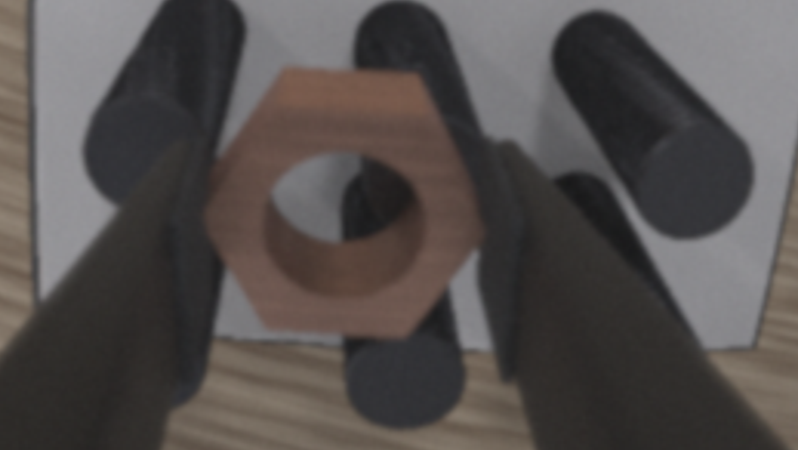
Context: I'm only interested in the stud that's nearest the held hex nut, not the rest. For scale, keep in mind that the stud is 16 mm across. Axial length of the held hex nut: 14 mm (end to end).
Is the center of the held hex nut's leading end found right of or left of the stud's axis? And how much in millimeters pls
Left, 9.7 mm
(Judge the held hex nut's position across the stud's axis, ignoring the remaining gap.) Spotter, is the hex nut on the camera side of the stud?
Yes
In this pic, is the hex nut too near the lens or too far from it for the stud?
Too near
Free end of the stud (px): (428, 177)
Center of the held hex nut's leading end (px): (342, 176)
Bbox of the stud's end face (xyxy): [366, 119, 490, 233]
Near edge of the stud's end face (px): (422, 120)
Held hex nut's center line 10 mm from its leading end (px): (343, 213)
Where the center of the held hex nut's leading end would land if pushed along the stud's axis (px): (342, 168)
